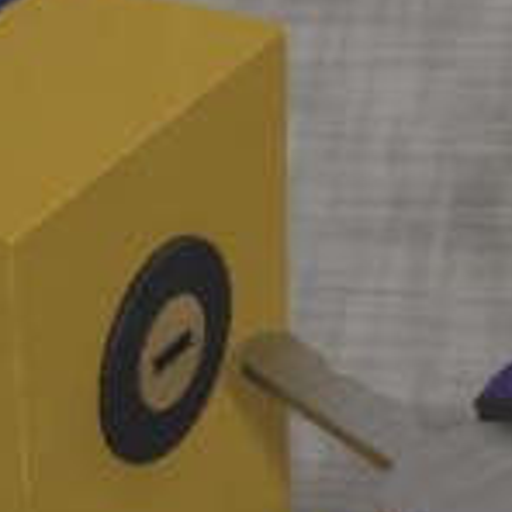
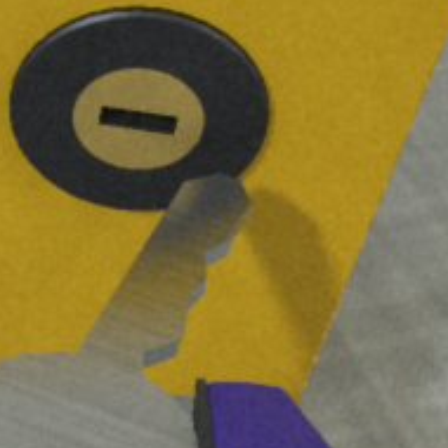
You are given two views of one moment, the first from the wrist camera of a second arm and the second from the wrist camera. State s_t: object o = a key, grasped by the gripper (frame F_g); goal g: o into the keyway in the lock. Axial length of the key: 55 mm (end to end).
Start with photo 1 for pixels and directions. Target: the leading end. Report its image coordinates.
[253, 343]
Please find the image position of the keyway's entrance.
[172, 352]
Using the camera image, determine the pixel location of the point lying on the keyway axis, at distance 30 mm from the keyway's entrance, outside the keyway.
[400, 421]
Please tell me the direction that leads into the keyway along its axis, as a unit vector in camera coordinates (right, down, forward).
[-0.78, -0.28, 0.56]
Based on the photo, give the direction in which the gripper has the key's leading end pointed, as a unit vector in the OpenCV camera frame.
[-0.50, -0.44, 0.75]
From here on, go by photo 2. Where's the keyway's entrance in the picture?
[138, 120]
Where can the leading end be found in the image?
[228, 185]
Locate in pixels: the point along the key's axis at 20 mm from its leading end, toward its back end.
[157, 303]
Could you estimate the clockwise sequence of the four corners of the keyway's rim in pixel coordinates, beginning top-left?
[101, 105], [178, 116], [174, 135], [98, 123]
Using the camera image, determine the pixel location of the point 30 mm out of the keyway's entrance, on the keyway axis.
[127, 329]
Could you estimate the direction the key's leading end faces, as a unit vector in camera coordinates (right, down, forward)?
[0.41, -0.64, 0.65]
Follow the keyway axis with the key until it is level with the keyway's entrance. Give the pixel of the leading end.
[228, 155]
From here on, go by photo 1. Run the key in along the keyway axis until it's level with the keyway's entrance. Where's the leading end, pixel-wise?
[219, 333]
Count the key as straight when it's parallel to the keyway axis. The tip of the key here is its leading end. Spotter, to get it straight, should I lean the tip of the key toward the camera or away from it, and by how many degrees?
Toward the camera, 17.6°
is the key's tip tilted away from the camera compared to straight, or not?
yes
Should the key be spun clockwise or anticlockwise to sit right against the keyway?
clockwise
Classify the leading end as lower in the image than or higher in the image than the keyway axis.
higher
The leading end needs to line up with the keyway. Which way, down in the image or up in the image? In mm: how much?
4 mm down
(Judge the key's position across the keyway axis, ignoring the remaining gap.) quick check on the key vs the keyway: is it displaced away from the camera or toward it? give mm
away from the camera, 10 mm
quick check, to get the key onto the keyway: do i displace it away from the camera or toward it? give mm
toward the camera, 10 mm
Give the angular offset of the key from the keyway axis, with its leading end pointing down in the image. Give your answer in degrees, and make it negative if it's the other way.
-12.5
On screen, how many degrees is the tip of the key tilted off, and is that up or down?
12.5°, up
